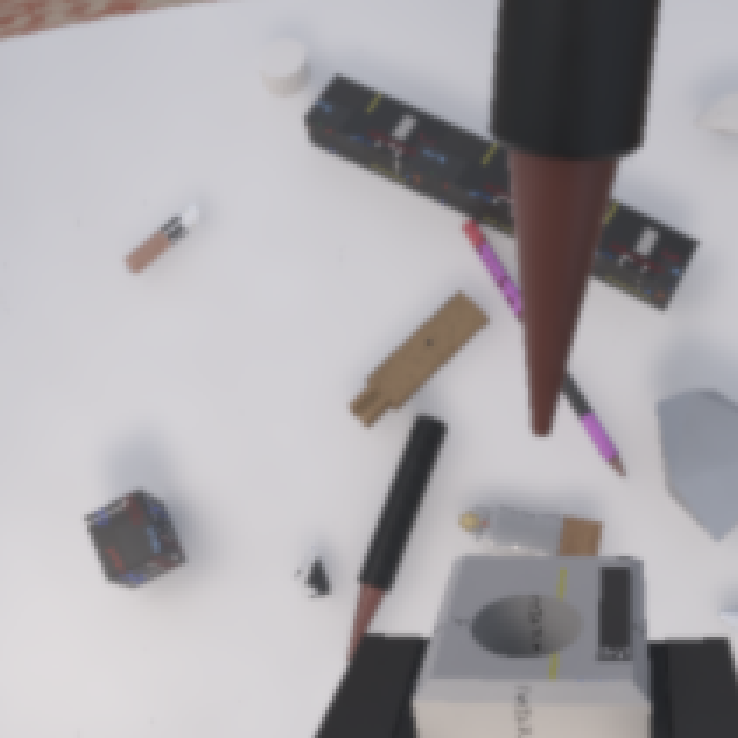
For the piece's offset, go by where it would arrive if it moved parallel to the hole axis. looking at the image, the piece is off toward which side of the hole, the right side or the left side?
the right side

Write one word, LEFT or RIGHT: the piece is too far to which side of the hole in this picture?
RIGHT

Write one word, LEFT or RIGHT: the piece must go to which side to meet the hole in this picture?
LEFT

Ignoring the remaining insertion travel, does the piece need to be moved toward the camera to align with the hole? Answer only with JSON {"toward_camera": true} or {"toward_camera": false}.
{"toward_camera": true}

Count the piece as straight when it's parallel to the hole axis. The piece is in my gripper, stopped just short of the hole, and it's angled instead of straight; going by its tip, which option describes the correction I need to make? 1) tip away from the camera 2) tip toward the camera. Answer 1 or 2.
2

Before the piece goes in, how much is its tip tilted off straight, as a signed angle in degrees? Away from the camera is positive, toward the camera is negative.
+6°

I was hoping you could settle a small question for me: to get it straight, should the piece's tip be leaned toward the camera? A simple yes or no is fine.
Yes

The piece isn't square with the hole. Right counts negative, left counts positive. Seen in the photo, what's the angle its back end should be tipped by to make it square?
6°
